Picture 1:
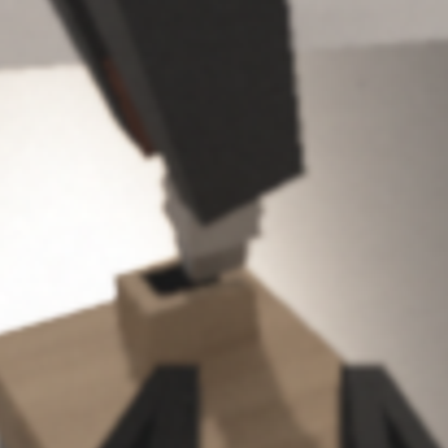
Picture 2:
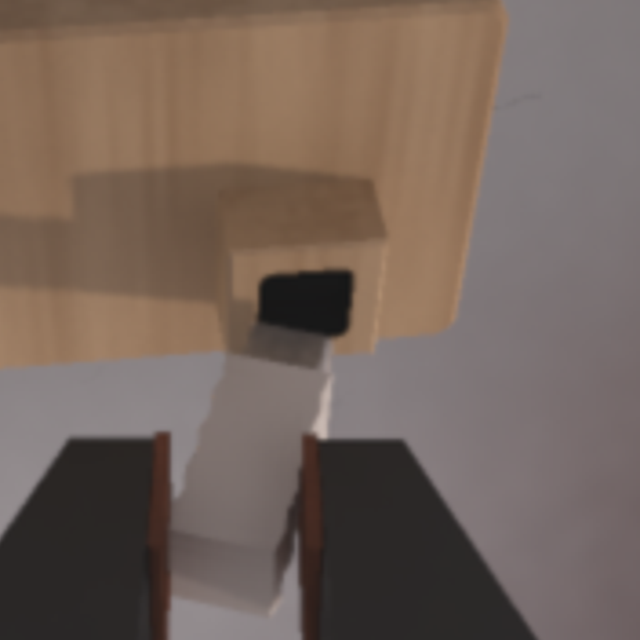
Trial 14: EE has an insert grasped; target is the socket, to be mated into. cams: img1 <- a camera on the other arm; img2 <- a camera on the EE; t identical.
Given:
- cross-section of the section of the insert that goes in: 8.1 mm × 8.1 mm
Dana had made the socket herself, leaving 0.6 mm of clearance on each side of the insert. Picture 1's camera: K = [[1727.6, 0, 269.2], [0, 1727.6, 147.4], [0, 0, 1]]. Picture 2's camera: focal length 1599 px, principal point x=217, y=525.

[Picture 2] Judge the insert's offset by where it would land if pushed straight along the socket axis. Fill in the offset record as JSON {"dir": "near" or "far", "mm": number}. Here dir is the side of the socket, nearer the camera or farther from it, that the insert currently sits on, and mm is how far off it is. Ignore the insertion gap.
{"dir": "far", "mm": 3.6}

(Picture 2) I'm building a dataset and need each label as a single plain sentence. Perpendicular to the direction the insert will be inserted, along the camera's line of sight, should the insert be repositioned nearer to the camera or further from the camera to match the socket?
It should be repositioned nearer to the camera.

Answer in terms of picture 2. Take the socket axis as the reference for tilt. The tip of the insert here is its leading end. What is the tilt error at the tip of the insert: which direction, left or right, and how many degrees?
Right, 21°

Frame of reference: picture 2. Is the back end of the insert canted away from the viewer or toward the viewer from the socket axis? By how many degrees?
toward, 5°

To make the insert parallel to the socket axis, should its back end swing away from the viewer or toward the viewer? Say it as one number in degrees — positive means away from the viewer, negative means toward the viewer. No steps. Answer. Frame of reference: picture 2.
5
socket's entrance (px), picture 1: x=180, y=277
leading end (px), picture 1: x=210, y=255
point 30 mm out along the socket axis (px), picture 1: x=148, y=64
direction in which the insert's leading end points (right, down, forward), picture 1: [-0.04, 0.74, 0.67]
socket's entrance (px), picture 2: x=305, y=306
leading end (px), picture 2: x=290, y=357
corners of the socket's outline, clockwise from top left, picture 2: x=258, y=274, x=356, y=267, x=348, y=336, x=255, y=344
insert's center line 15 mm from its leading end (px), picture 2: x=253, y=473
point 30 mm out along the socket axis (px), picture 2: x=358, y=557
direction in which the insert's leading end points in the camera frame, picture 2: [0.25, -0.76, 0.60]
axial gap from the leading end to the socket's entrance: 2.7 mm
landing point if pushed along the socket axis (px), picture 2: x=286, y=337
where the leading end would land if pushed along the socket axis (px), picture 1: x=212, y=273

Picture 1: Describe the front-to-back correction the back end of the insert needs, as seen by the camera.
Leaning away from the camera

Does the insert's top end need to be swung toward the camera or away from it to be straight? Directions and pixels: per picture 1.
The top end needs to be swung away from the camera.
